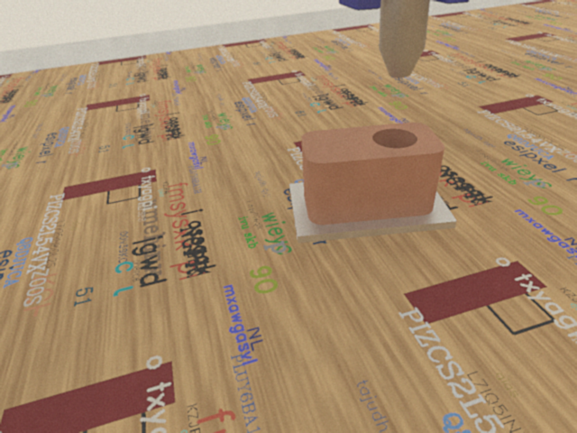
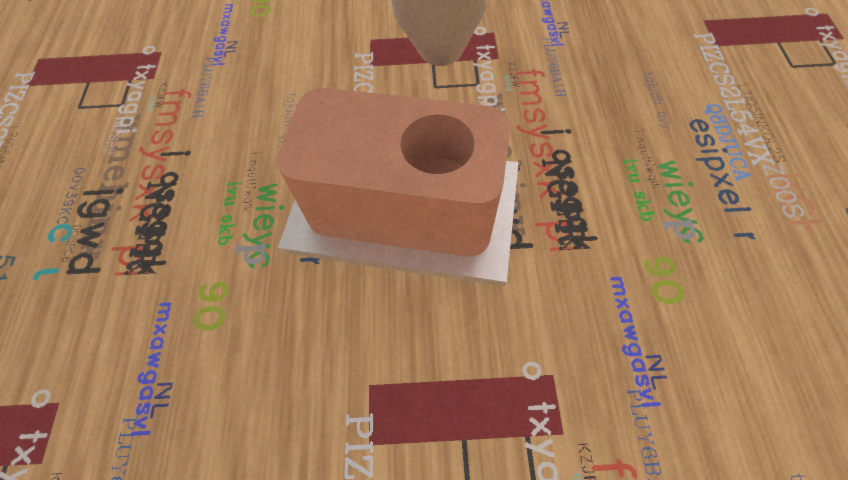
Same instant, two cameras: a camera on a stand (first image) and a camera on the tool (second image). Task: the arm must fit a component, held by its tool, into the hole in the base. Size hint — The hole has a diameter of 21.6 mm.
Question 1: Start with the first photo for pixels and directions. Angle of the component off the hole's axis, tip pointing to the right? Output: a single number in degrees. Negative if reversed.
2
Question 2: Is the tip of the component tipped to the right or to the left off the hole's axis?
Right
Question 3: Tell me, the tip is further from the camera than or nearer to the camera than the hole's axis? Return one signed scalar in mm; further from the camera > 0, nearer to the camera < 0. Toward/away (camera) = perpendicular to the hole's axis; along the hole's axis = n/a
3.2
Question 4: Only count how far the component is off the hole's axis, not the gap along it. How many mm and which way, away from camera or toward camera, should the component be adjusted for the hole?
3.2 mm toward the camera.
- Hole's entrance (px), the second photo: (437, 143)
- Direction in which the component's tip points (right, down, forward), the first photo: [0.10, 0.78, 0.61]
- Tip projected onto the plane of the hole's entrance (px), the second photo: (440, 134)
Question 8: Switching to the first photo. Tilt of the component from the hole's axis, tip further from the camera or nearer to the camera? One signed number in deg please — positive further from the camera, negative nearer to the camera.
2
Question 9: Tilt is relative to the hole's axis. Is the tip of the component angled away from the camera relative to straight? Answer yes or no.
yes
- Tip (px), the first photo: (399, 73)
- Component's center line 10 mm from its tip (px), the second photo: (439, 12)
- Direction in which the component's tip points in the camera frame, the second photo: [0.07, 0.43, 0.90]
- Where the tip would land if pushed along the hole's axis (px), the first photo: (393, 135)
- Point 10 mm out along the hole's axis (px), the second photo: (437, 119)
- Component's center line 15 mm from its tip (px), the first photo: (402, 39)
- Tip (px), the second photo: (441, 50)
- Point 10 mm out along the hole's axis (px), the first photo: (396, 118)
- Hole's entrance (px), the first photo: (394, 138)
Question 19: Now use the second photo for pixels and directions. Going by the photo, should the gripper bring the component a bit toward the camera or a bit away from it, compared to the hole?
A bit toward the camera, 3.2 mm.
